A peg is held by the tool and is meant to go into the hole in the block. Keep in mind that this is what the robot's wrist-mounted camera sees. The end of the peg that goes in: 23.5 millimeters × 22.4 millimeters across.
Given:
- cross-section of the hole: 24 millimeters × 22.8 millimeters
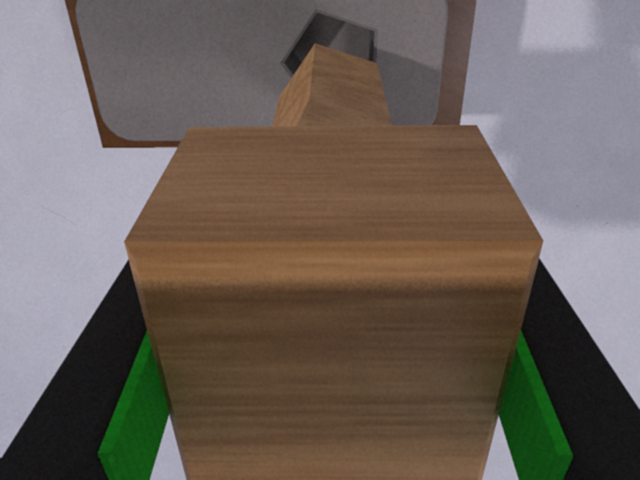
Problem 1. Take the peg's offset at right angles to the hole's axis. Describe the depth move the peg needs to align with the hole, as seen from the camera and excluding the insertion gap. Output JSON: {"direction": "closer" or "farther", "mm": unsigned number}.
{"direction": "closer", "mm": 2.8}
